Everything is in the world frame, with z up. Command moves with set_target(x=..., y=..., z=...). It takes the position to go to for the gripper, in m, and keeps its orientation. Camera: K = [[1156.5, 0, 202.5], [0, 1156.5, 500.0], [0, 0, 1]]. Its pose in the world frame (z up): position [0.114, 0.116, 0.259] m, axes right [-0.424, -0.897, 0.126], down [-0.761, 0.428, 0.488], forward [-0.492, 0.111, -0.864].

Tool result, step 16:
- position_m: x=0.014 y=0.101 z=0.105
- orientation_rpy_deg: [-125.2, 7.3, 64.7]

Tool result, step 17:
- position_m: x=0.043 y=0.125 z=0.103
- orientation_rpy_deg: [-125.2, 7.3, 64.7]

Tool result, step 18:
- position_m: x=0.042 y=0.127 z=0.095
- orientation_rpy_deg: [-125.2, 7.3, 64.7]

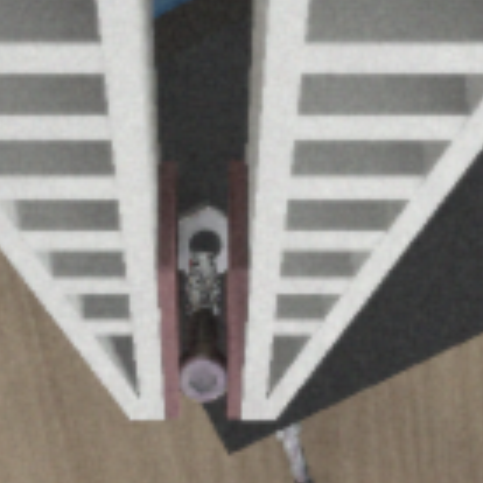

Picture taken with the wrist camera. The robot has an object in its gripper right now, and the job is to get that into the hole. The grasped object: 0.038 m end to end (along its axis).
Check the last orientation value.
[-125.2, 7.3, 64.7]

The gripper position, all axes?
x=0.042 y=0.127 z=0.095
